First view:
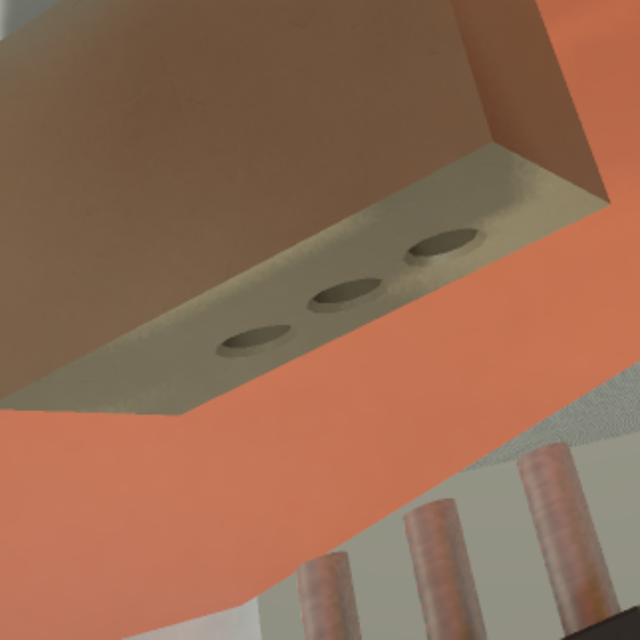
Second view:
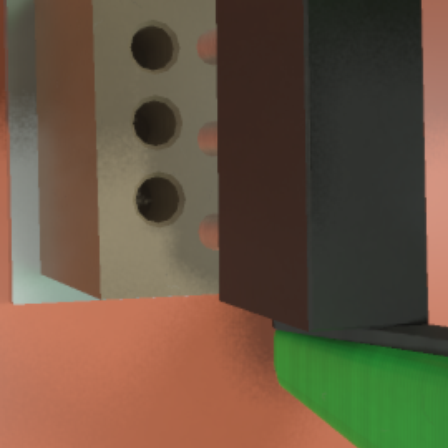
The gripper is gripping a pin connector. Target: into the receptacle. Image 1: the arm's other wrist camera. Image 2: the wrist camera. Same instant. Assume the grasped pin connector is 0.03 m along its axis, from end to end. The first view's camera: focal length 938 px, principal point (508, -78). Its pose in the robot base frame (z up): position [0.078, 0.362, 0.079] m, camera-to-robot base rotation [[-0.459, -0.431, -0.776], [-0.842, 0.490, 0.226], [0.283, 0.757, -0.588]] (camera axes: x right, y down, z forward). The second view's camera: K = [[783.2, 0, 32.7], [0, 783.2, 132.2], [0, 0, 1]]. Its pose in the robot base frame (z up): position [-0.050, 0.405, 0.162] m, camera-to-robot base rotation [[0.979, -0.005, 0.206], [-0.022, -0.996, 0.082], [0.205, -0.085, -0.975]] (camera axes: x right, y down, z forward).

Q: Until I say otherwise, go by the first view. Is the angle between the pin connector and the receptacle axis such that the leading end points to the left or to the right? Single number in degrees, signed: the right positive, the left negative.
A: -1

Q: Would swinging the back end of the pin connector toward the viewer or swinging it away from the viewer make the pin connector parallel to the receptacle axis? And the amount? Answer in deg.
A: away, 4 degrees

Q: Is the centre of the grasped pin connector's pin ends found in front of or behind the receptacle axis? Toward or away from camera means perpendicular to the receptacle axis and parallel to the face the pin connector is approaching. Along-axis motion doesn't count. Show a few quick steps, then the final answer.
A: The first view: leading end at (429, 508), receptacle at (348, 296)
The second view: leading end at (214, 139), receptacle at (156, 122)
Let g be the gap along the axis, d the offset away from the first view's camera, and s the offset to the right in the first view
s ≈ 3.6 mm
In the first view it looks 19.0 mm out along the axis: 0.95 g + 0.31 d - 0.01 s = 19.0
In the second view it looks 6.6 mm out along the axis: 0.37 g - 0.64 d - 0.67 s = 6.6
Solving: g = 20.7 mm, d = -2.1 mm
Answer: in front
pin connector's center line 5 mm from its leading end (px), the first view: (443, 573)
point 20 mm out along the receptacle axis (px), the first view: (389, 516)
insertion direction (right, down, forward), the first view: [-0.28, -0.76, 0.59]
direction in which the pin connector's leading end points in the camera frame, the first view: [-0.30, -0.71, 0.64]
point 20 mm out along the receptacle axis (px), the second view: (210, 108)
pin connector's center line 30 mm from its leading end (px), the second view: (367, 128)
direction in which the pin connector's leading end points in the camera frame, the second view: [-0.25, 0.04, 0.97]
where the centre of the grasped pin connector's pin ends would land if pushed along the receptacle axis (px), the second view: (157, 149)
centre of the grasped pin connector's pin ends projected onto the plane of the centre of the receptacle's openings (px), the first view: (381, 279)

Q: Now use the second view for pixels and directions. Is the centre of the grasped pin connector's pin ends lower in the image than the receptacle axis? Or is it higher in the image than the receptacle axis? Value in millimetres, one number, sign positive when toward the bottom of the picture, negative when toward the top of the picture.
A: 4.0

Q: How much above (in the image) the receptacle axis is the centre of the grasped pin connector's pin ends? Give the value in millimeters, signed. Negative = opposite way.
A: -4.0
